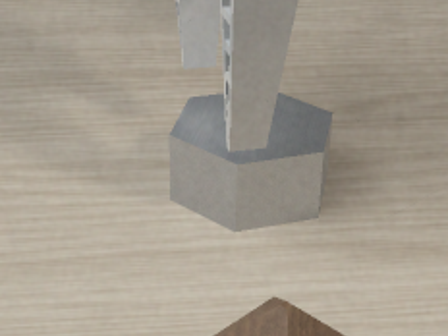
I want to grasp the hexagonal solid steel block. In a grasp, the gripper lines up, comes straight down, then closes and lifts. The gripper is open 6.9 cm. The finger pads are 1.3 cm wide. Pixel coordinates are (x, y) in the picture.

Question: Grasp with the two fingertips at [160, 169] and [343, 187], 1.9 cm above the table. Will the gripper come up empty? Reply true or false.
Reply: true
